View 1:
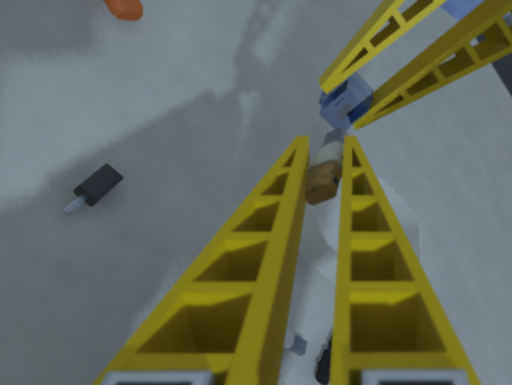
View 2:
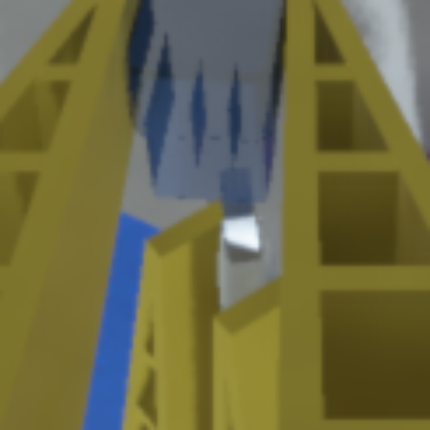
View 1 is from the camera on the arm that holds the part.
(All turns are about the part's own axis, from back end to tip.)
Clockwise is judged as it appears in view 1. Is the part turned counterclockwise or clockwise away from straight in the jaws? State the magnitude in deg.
counterclockwise, 31°
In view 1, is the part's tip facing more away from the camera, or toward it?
away
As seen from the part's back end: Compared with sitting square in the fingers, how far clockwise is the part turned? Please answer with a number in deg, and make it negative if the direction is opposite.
-31
